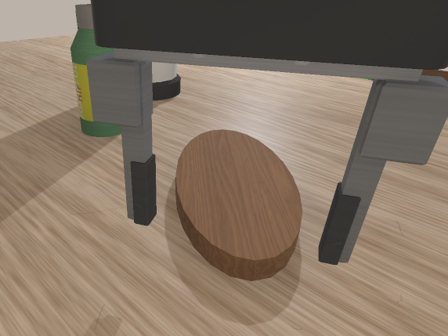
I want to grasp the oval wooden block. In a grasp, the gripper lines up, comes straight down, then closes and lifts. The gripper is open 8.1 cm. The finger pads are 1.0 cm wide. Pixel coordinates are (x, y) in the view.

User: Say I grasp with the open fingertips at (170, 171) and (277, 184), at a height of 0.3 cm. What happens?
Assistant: A finger hits the oval wooden block on the way in.
